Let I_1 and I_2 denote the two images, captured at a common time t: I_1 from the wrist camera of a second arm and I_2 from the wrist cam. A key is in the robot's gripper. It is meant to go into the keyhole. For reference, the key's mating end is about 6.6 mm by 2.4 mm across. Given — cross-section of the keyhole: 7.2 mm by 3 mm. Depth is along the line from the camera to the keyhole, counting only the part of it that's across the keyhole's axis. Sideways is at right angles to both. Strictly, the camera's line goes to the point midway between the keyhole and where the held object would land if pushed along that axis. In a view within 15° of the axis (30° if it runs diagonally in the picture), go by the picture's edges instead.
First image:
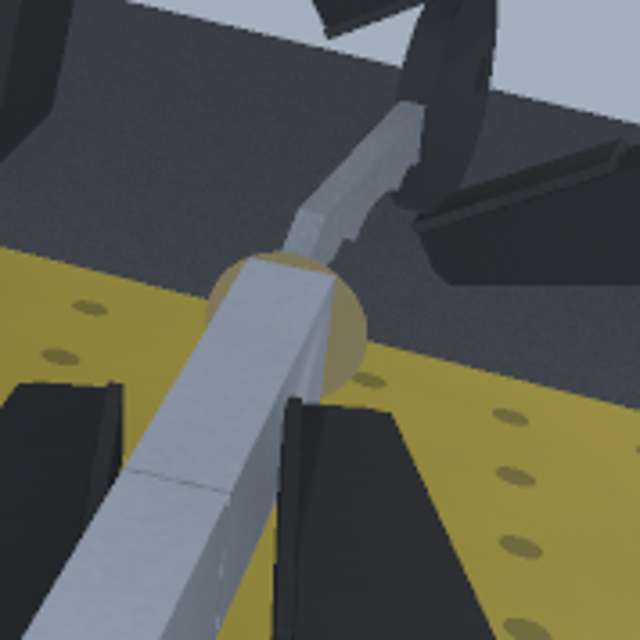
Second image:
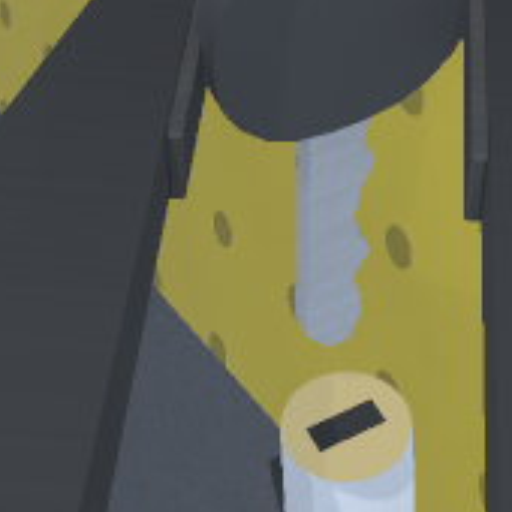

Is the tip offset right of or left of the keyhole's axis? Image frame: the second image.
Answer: Left
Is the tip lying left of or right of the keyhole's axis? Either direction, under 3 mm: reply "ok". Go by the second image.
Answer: ok
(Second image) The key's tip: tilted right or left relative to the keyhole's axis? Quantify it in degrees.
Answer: Left, 2 degrees
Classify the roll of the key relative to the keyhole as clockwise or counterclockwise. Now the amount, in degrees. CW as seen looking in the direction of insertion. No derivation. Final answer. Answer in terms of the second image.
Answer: Clockwise, 1 degree
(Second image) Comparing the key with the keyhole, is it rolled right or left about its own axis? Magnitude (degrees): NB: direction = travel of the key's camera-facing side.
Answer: Left, 1 degree
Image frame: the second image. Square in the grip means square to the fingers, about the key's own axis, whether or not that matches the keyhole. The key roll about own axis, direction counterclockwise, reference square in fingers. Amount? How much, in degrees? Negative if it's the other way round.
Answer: 31
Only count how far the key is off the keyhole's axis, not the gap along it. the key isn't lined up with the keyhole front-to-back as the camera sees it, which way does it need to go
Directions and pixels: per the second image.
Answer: forward, toward the camera
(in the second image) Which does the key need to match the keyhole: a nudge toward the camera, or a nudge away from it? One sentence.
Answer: It needs a nudge toward the camera.
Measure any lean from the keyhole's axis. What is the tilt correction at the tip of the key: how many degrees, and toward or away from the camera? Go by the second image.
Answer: 8° toward the camera
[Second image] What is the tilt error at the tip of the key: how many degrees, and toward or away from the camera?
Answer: 8° away from the camera
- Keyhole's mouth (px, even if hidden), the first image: (285, 327)
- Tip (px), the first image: (295, 263)
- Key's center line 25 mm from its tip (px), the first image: (394, 152)
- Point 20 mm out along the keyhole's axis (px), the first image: (340, 221)
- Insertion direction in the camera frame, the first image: [-0.29, 0.35, -0.89]
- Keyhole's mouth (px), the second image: (346, 425)
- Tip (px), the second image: (332, 332)
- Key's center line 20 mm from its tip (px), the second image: (337, 188)
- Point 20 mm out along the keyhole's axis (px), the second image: (340, 266)
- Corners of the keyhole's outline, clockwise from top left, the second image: (305, 429), (371, 398), (386, 421), (320, 452)
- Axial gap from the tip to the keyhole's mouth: 10.4 mm
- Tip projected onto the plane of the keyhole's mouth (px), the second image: (336, 412)
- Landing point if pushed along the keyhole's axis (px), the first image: (264, 321)
